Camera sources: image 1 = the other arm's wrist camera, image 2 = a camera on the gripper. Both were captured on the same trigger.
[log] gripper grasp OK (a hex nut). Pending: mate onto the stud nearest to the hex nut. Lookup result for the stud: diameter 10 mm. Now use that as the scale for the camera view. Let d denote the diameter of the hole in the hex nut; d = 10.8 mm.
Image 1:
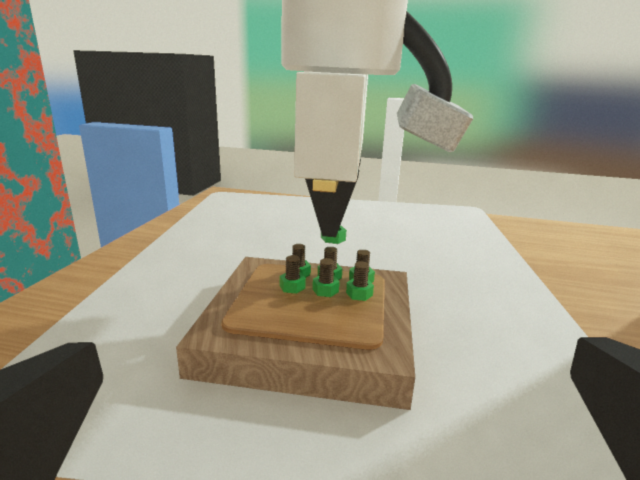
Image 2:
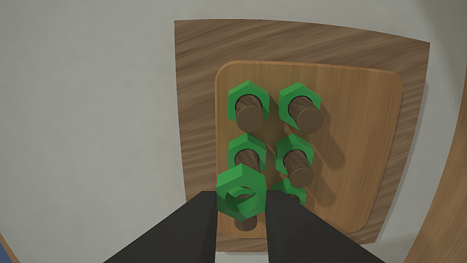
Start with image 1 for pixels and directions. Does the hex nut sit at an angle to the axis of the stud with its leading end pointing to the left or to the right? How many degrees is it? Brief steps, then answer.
Leading end at (333, 239)
10 mm back along its center line: (334, 226)
If it were straight, that would be at (333, 226)
The difference has a component of 0.5 px to the right
At about 1.41 px/mm, that's 0.5 / 1.41 = 0.4 mm
Its back end leans asin(0.4 / 10) = 2° that way, so its leading end points to the left
Answer: 2° left
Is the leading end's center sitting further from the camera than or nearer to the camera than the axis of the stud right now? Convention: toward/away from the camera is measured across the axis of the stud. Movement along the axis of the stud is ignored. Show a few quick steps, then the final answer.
Image 1: leading end at (333, 239), stud at (330, 248)
Image 2: leading end at (241, 185), stud at (248, 178)
Let g be the gap along the axis, d the offset away from image 1's camera, and s the offset to the right in image 1
s ≈ 1.2 mm
In image 1 it looks 6.7 mm out along the axis: 0.92 g + 0.4 d = 6.7
In image 2 it looks -2.6 mm across the axis (right is positive): -1.0 d - 0.02 s = -2.6
Solving: g = 6.2 mm, d = 2.6 mm
Answer: further
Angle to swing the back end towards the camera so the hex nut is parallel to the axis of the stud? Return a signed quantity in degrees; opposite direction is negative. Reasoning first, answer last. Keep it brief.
If it were straight, the hex nut would be seen about 68° from end-on
It's seen about 68° from end-on
Its back end leans 68 - 68 = 0°
Answer: 0
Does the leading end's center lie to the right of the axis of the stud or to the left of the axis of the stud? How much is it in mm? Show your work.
Leading end at (333, 239), stud at (330, 248)
Gap along the axis ≈ 6.2 mm
Pushed straight on, it lands at (332, 247)
Its miss has a component of 1.6 px to the right
Scale that way ≈ 1.39 px/mm
Offset = 1.6 / 1.39 = 1.2 mm
Answer: 1.2 mm right
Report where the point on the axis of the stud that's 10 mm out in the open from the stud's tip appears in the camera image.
(331, 235)
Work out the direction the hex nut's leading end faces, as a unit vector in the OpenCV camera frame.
[-0.07, 0.92, 0.38]
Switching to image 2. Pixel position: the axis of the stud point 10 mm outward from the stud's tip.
(248, 194)
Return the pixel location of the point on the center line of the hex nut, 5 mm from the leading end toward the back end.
(241, 193)
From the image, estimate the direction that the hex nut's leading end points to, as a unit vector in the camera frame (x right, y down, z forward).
[0.02, -0.35, 0.94]
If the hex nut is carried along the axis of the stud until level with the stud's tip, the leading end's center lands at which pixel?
(241, 176)
